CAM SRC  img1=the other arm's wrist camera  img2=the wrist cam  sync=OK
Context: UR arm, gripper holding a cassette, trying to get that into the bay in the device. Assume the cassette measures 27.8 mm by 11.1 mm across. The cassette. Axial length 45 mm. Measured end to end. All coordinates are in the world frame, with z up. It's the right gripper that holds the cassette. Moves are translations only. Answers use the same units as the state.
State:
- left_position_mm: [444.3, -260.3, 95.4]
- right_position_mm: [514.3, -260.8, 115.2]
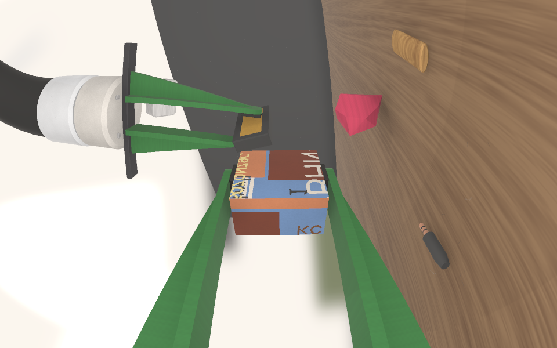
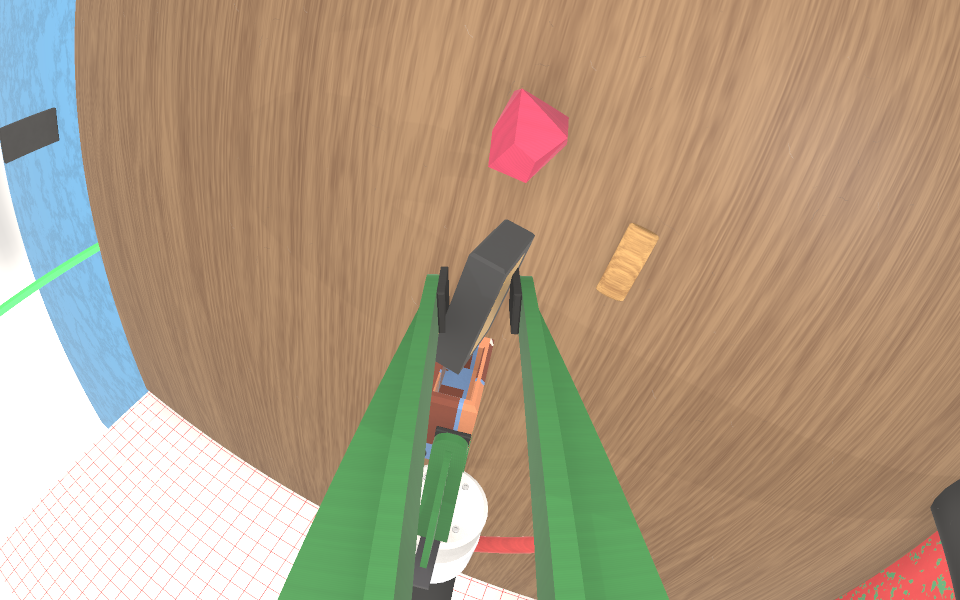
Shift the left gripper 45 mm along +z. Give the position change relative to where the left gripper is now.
[0.0, 0.0, 45.0]
